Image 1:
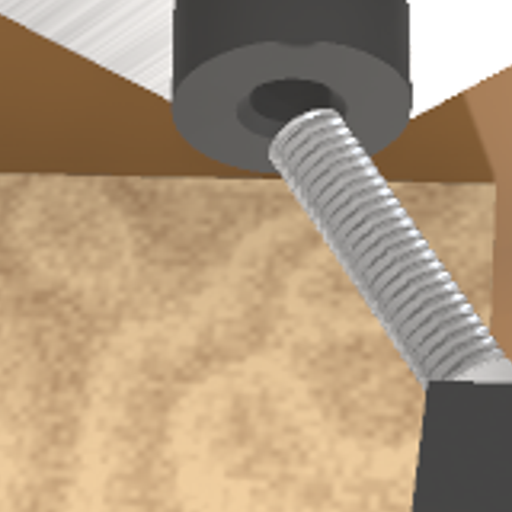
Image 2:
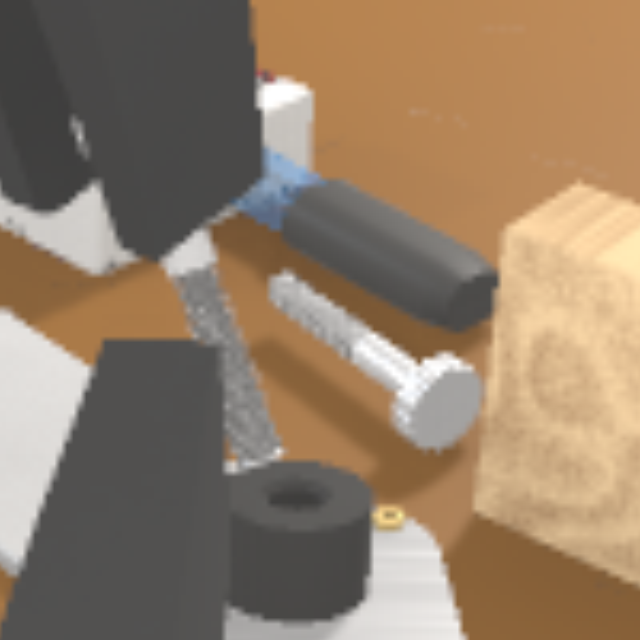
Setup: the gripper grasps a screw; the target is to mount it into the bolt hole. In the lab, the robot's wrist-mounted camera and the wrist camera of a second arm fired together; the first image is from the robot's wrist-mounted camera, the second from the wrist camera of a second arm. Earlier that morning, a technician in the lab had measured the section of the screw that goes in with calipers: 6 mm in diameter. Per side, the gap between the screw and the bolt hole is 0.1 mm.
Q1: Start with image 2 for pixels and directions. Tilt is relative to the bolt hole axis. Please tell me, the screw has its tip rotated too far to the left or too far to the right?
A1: Too far to the right.
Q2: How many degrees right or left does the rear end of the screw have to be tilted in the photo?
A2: 22° right.
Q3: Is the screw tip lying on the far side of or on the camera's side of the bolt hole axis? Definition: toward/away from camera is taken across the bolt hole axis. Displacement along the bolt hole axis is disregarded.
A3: camera's side
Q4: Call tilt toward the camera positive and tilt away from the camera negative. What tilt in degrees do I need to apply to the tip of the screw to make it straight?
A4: -19°
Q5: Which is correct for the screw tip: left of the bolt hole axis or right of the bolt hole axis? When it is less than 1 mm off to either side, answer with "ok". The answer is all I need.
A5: left
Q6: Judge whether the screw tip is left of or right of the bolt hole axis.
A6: left
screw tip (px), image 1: [303, 135]
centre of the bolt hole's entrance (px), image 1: [291, 110]
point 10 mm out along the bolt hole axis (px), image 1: [292, 225]
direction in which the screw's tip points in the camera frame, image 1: [-0.44, -0.77, 0.46]
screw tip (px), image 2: [261, 461]
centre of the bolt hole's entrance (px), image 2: [296, 493]
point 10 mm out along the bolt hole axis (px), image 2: [299, 414]
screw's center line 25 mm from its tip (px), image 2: [186, 251]
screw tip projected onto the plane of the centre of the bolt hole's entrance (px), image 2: [259, 506]
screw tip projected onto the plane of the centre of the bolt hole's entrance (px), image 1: [302, 69]
